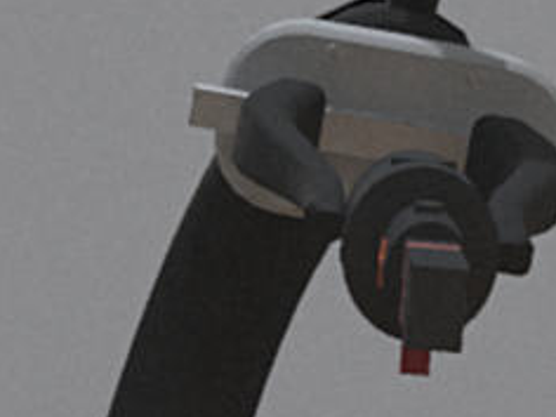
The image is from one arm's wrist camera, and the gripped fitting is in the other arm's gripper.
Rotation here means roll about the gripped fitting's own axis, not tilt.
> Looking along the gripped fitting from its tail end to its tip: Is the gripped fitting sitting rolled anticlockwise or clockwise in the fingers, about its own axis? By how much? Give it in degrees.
5.5° clockwise
